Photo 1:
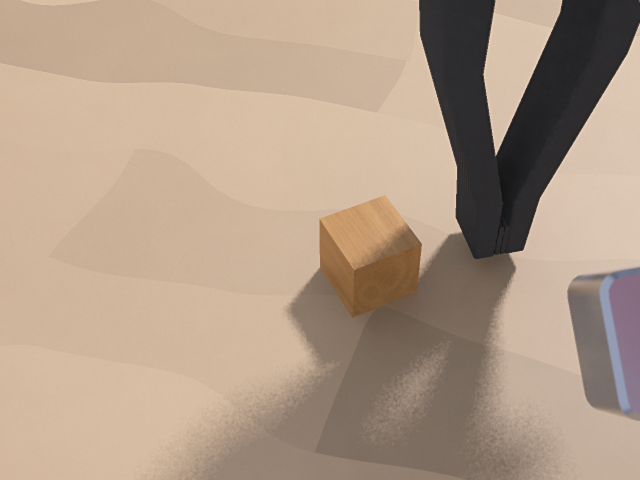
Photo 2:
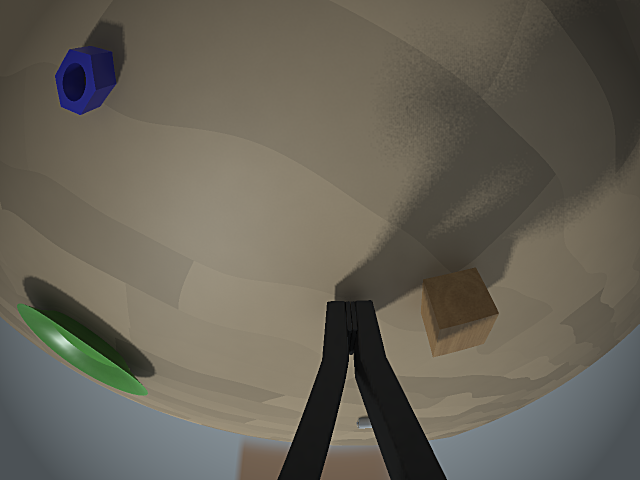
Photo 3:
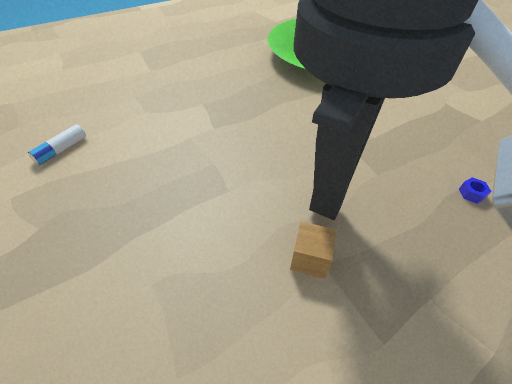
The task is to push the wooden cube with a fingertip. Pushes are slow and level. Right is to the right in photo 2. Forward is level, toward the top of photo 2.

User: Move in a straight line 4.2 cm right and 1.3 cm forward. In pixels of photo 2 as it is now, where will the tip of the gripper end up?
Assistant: [445, 294]

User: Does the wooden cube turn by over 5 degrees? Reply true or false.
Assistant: true

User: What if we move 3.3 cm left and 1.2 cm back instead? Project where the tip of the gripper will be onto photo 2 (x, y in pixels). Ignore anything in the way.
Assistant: [276, 328]

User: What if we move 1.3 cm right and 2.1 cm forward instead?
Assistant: [387, 284]

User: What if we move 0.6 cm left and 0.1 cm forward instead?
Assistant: [335, 315]
